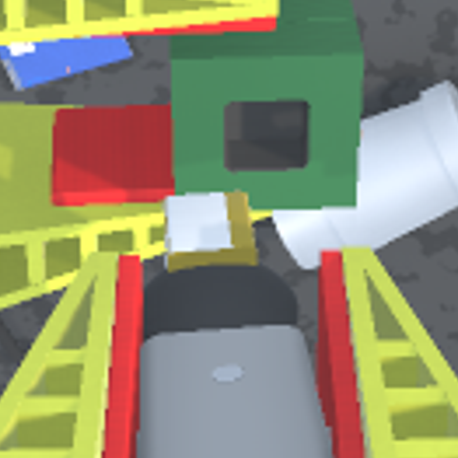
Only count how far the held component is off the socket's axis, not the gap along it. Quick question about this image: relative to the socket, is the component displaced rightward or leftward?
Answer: It's displaced leftward.
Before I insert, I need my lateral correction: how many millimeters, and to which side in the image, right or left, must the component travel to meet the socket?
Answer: 7 mm, right
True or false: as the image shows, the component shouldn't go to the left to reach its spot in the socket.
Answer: True
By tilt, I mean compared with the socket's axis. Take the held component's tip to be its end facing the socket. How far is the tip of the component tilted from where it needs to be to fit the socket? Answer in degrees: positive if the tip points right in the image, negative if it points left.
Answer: -3°
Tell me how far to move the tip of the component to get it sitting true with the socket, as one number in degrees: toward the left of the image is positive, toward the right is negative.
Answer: -3°
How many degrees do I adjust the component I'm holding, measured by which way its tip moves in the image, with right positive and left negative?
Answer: 3°
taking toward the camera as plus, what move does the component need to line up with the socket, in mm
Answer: +2 mm
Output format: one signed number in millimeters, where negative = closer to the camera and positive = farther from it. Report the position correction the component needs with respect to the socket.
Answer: -2
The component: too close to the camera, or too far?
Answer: Too far
